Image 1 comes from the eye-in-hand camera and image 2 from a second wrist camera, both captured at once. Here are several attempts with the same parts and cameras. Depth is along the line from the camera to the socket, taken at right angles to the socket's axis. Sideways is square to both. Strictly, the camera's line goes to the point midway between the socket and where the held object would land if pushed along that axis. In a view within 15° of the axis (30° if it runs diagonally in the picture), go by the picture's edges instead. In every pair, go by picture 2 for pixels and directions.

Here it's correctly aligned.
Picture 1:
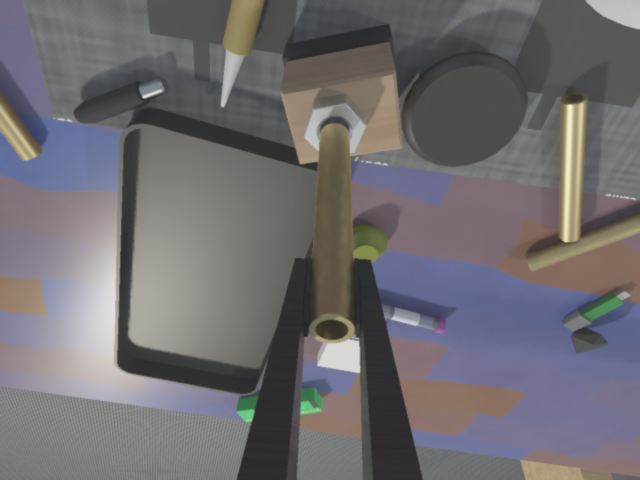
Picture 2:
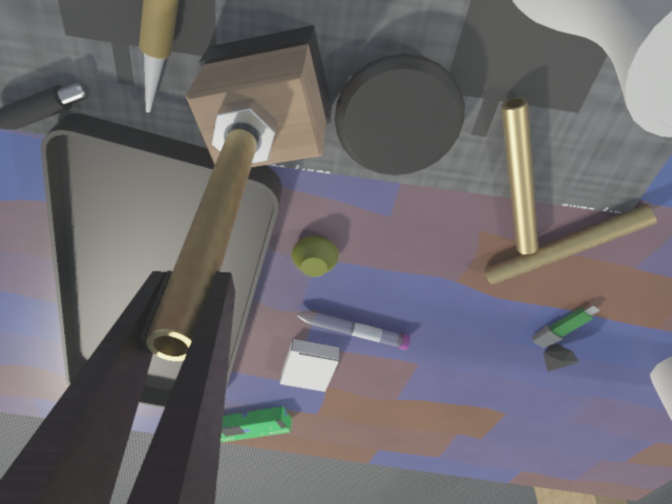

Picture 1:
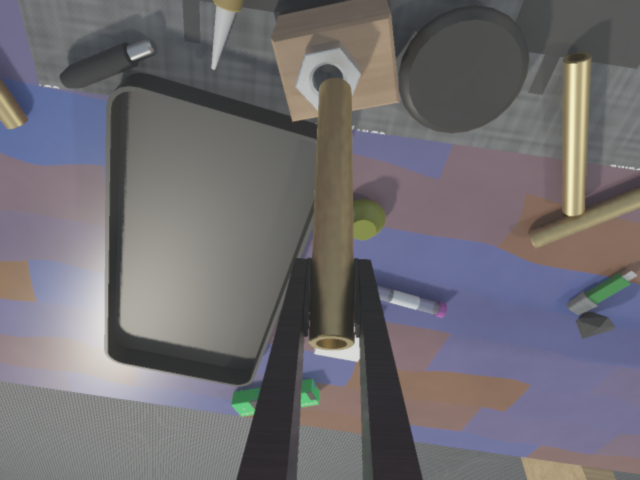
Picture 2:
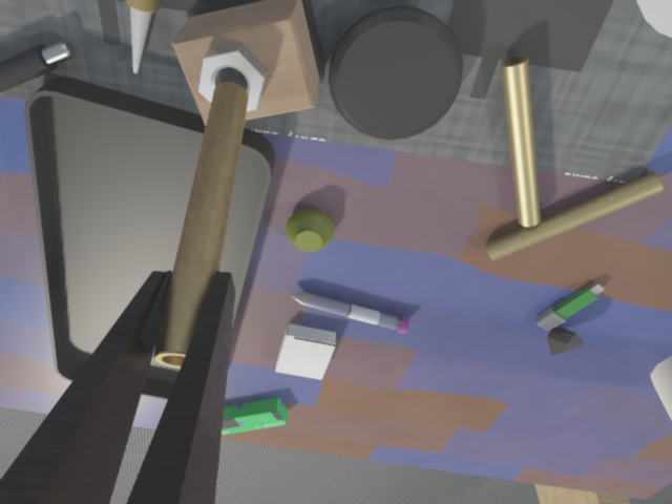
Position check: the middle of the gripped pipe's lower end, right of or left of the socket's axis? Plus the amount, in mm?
Right, 2 mm
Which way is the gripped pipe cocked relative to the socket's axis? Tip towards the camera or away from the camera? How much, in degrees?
Towards, 16°
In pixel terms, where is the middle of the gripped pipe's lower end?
(231, 95)
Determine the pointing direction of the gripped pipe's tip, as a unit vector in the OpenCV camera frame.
[0.03, -0.85, 0.52]
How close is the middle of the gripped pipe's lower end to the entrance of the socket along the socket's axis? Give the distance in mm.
13 mm

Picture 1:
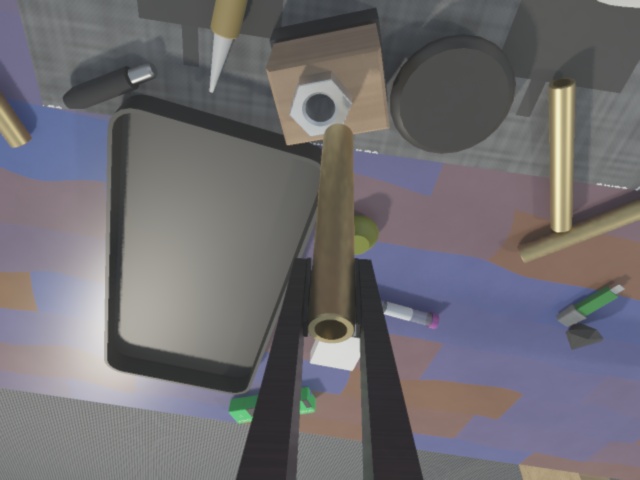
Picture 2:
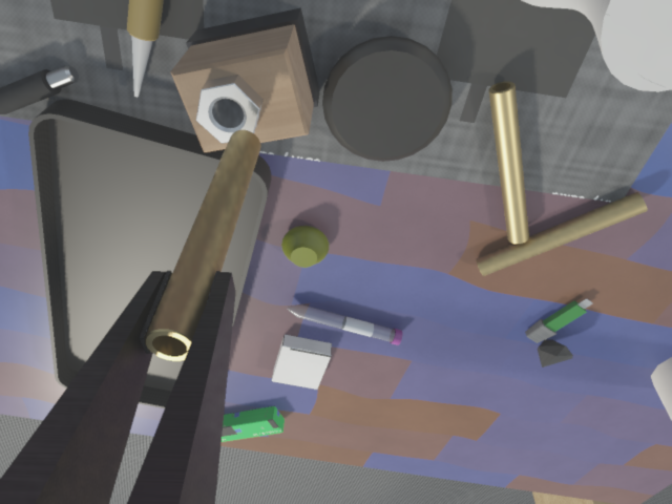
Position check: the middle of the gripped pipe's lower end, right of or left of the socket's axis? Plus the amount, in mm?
Right, 11 mm
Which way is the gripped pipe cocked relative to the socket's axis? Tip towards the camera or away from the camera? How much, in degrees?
Towards, 2°
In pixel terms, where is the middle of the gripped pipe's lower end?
(245, 144)
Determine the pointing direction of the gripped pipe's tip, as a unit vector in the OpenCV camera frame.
[0.05, -0.67, 0.74]
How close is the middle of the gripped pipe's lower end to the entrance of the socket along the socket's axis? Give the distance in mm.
10 mm

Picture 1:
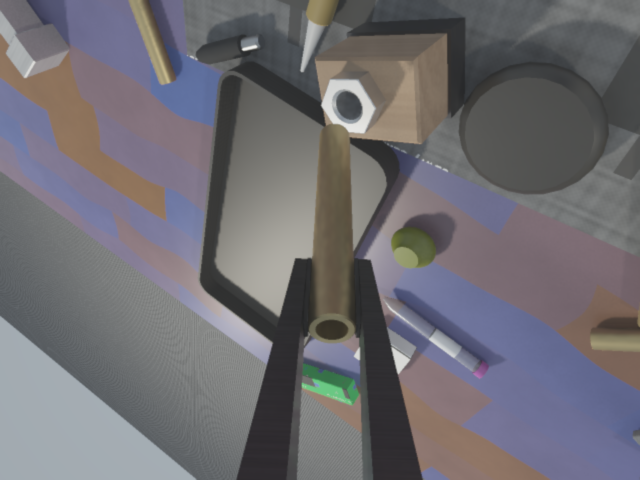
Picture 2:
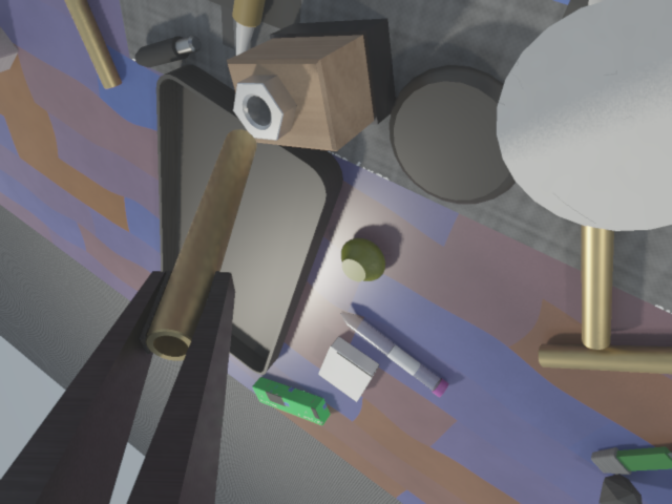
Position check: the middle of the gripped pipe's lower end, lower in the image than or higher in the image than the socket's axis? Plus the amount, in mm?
Lower, 7 mm
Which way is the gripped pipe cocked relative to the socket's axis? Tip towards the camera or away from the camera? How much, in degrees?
Away, 25°
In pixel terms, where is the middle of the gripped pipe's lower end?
(241, 143)
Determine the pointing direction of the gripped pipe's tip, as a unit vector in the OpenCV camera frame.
[0.03, -0.67, 0.74]
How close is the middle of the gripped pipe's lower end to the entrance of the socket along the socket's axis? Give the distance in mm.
14 mm

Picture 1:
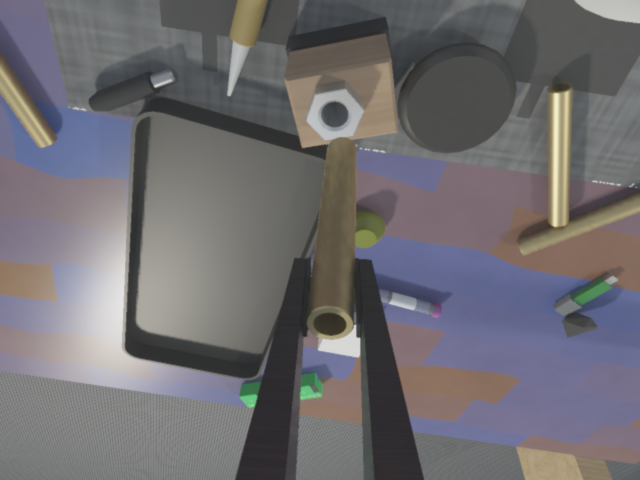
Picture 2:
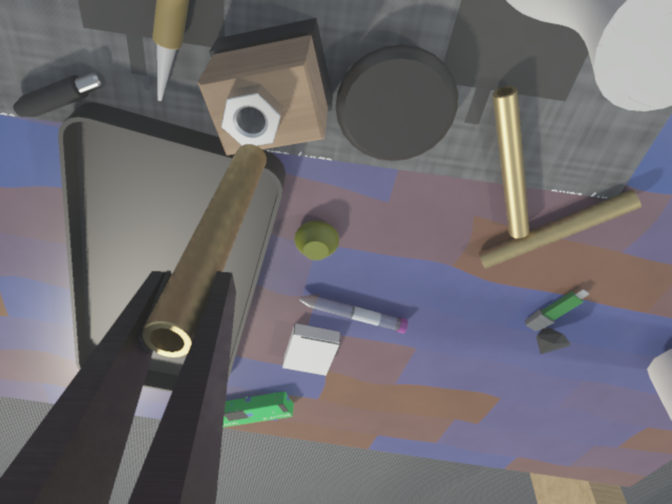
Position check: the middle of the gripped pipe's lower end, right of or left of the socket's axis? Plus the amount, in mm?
Right, 5 mm
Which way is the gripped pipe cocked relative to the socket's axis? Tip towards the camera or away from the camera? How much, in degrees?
Away, 3°
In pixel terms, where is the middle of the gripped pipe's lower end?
(251, 158)
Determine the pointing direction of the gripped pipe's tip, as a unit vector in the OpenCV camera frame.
[0.07, -0.60, 0.80]
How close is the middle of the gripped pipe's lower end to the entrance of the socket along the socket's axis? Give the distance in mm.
23 mm
